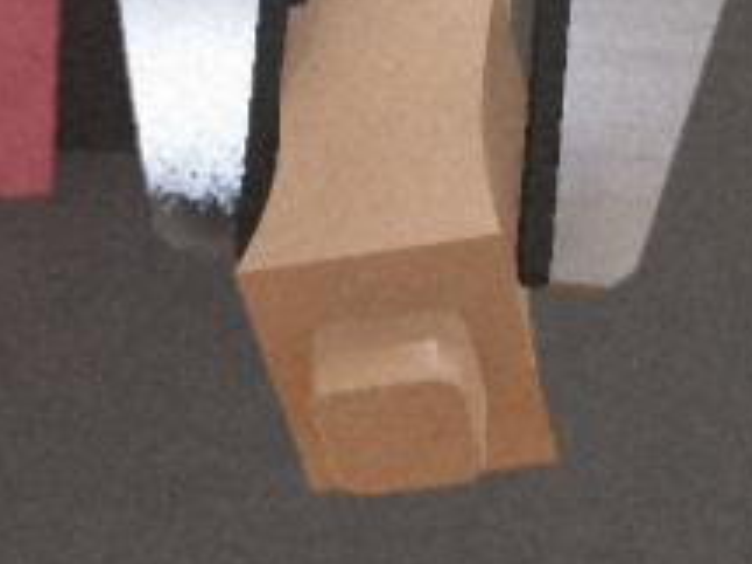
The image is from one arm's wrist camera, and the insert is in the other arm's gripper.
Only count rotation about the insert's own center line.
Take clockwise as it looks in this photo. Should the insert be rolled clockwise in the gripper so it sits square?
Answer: Yes
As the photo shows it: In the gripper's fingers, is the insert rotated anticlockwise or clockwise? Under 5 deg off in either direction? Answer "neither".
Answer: Anticlockwise
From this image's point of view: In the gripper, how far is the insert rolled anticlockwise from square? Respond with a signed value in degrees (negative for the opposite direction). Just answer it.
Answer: 18
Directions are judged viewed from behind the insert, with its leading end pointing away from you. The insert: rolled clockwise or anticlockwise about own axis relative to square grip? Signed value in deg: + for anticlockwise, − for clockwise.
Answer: -18
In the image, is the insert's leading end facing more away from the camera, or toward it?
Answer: Toward
